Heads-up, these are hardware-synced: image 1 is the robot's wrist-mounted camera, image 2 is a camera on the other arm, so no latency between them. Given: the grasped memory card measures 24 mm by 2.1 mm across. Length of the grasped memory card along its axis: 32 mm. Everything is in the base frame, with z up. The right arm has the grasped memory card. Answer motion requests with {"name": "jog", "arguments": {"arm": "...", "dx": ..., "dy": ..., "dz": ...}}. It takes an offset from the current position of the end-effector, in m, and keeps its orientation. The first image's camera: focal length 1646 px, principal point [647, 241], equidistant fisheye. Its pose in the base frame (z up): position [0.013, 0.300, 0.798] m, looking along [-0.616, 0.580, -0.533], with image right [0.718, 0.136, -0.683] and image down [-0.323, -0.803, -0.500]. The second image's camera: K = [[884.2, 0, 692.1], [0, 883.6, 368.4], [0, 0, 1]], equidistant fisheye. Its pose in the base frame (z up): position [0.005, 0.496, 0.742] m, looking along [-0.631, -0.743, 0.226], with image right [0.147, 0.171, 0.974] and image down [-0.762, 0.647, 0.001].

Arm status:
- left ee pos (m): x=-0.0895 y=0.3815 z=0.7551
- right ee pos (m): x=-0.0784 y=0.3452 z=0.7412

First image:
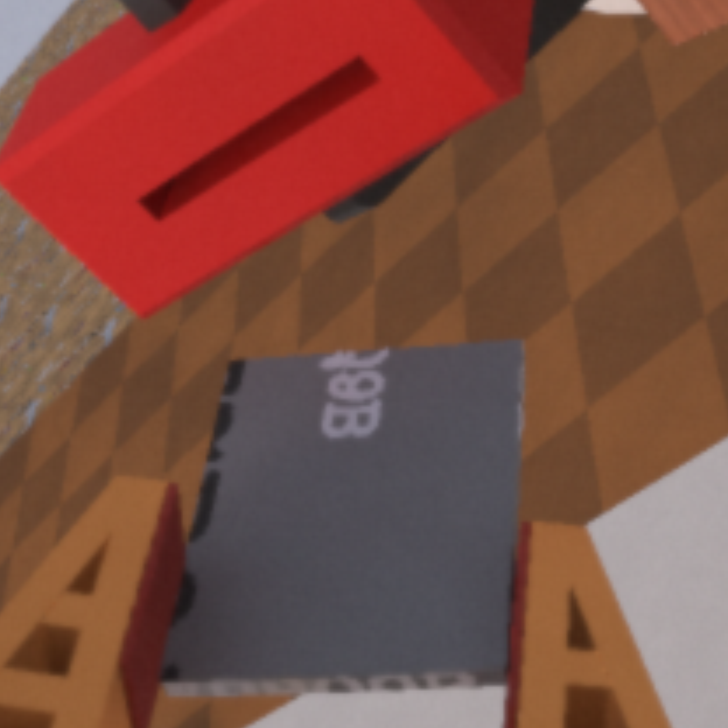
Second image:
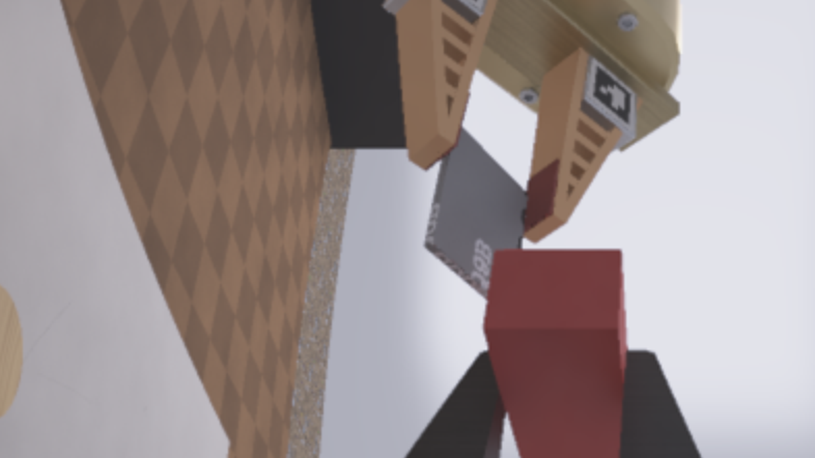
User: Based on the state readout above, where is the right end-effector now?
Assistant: x=-0.0784 y=0.3452 z=0.7412
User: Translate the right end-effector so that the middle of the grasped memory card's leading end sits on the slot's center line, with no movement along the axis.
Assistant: {"name": "jog", "arguments": {"arm": "right", "dx": 0.0025, "dy": 0.0028, "dz": 0.0173}}
